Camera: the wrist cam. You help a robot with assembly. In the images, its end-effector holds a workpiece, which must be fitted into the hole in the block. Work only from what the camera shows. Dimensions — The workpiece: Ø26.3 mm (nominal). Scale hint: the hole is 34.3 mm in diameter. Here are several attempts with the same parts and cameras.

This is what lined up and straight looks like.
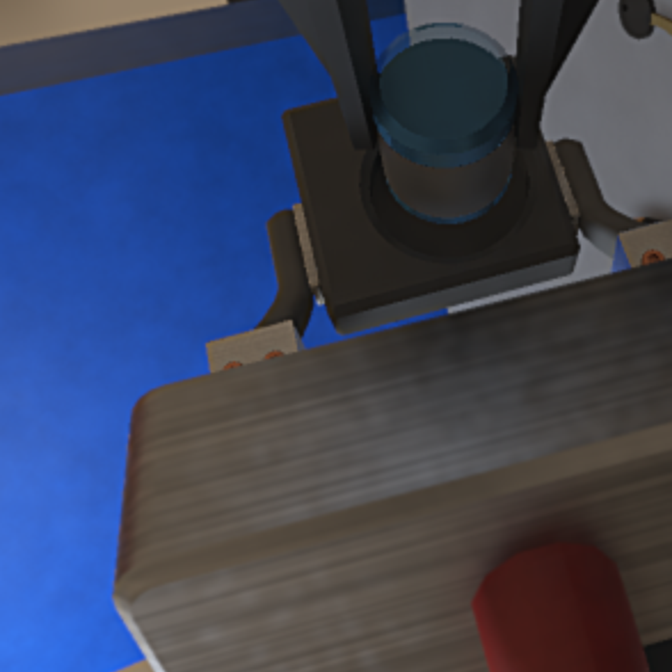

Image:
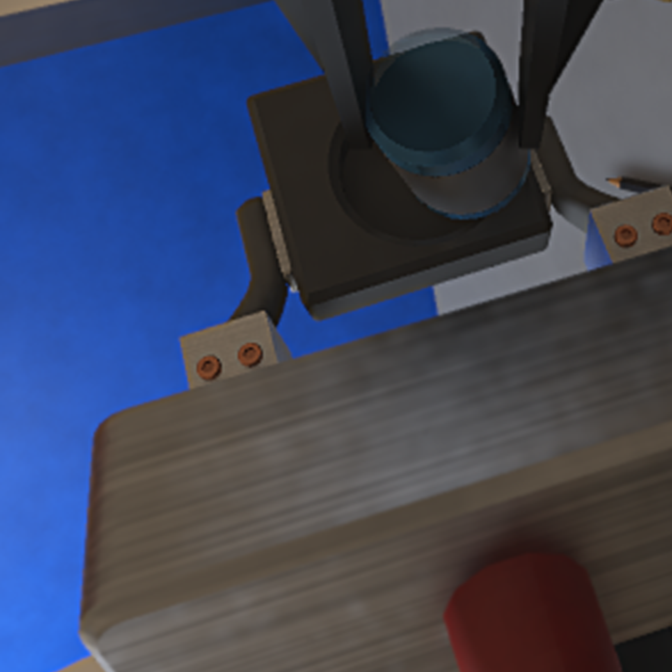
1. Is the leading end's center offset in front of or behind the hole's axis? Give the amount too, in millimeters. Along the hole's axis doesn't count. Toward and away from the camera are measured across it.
2.0 mm in front

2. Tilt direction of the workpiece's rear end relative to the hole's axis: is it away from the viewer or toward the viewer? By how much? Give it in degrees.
1.9° toward

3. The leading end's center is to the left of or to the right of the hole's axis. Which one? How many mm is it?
10.6 mm right

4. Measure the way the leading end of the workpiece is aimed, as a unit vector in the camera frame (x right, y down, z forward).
[0.17, 0.28, 0.95]

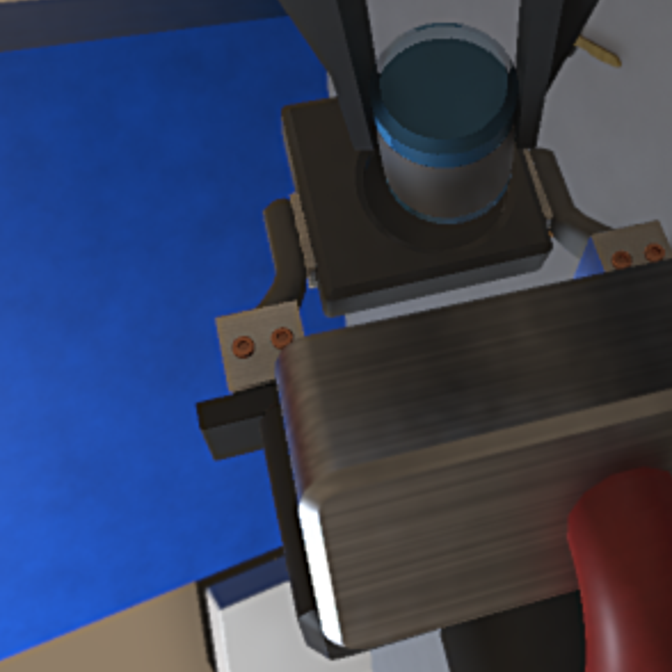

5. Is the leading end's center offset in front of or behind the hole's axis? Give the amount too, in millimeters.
8.2 mm in front

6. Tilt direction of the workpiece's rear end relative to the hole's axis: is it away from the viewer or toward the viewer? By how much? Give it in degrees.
2.2° toward

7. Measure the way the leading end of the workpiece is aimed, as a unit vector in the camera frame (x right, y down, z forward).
[0.00, 0.37, 0.93]

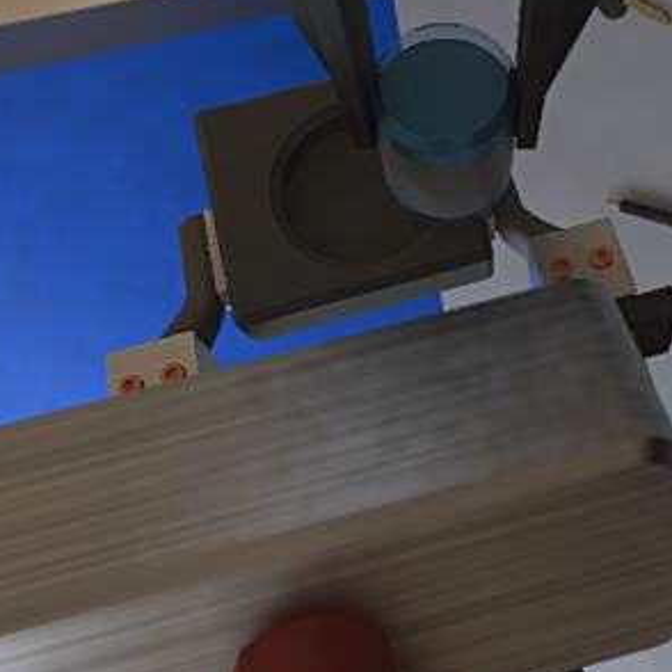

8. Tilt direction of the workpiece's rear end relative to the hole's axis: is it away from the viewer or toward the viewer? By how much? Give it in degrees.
1.4° away

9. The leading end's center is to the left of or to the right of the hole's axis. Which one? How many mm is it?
18.5 mm right

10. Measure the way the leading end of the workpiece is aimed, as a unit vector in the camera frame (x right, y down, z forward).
[0.00, 0.37, 0.93]

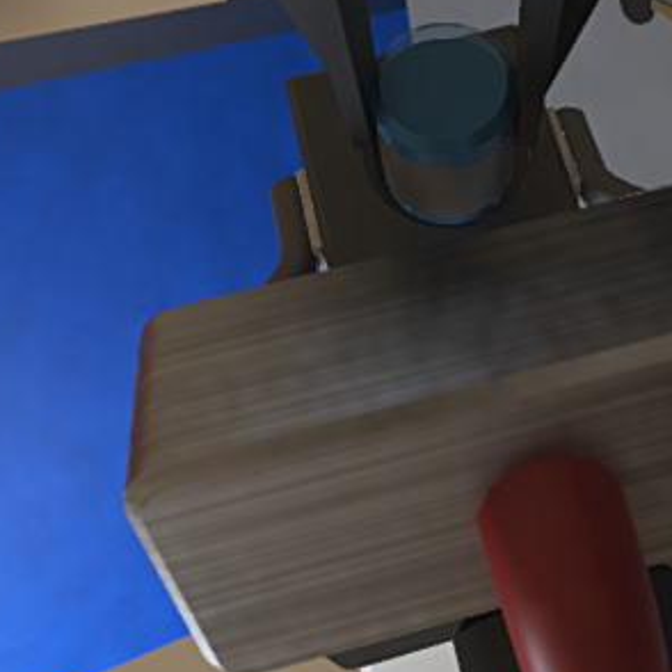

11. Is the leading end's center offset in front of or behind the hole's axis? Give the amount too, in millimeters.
7.2 mm in front

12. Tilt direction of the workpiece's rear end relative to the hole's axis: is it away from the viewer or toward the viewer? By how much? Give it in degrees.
0.0°

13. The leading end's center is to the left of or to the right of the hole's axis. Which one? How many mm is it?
0.8 mm left

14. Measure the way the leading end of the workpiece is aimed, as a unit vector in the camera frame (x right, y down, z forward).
[0.00, 0.37, 0.93]

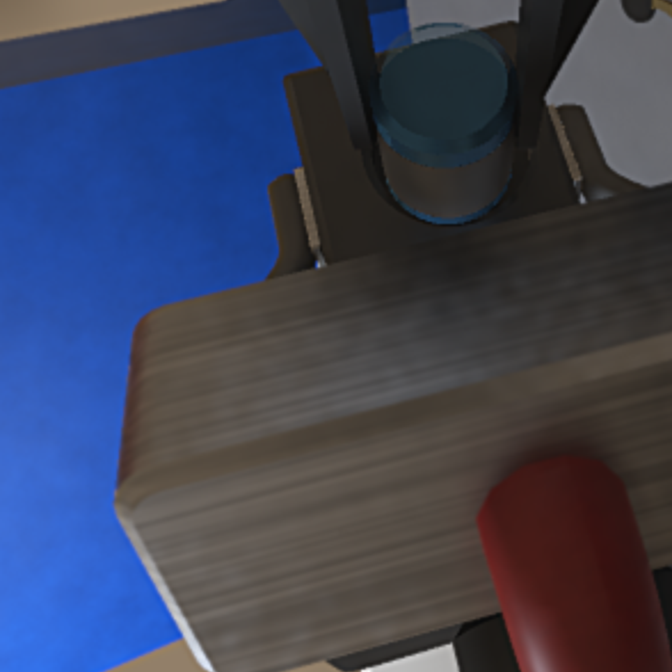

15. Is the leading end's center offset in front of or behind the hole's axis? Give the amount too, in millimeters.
6.8 mm in front

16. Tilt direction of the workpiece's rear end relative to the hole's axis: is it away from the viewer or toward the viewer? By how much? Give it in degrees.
0.0°

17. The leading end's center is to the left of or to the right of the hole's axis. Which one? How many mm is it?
0.8 mm left

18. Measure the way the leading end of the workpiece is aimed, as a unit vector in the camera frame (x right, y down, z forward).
[0.00, 0.37, 0.93]

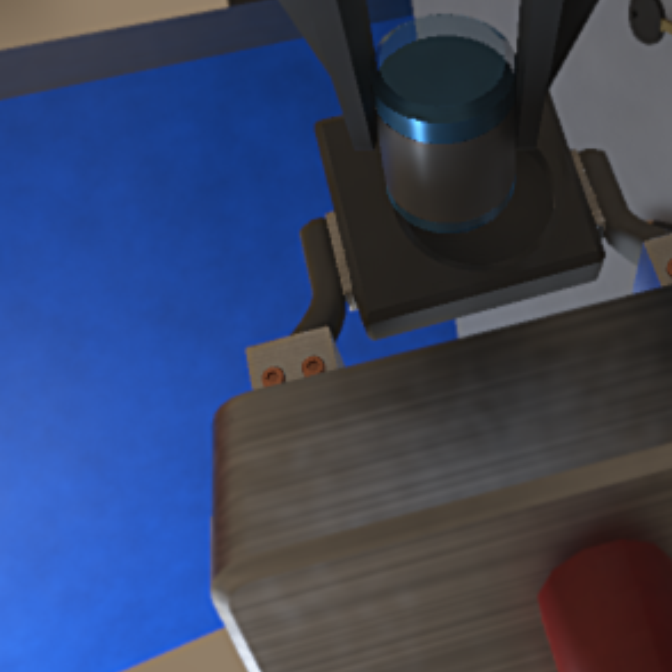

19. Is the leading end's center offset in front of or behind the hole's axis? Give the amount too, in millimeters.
4.7 mm in front

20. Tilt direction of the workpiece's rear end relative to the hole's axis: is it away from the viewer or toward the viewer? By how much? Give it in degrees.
13.6° away

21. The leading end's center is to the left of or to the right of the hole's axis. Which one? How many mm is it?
5.7 mm left

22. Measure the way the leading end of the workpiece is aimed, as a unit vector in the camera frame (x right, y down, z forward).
[0.02, 0.57, 0.82]

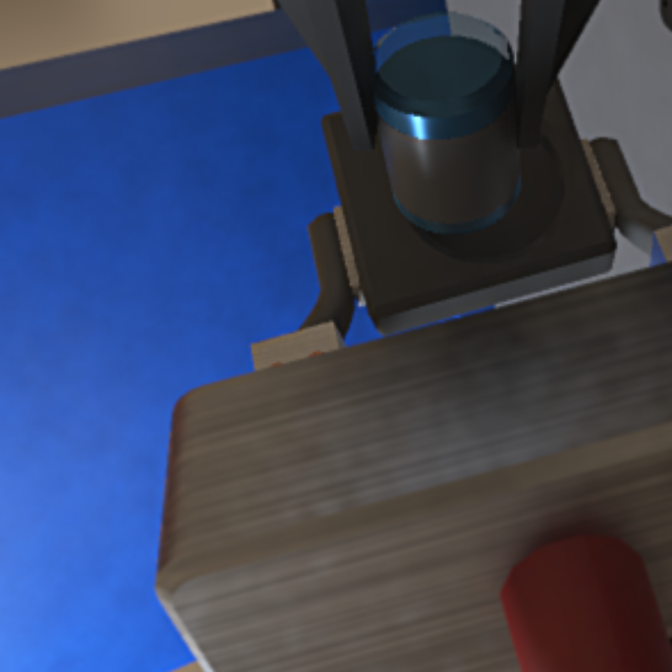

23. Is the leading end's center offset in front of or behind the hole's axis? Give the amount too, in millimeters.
5.2 mm in front

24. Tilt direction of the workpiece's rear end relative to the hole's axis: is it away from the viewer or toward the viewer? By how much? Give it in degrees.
16.2° away

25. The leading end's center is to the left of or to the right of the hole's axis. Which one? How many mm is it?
6.2 mm left

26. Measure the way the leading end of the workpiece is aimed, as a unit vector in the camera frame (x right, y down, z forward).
[0.07, 0.61, 0.79]
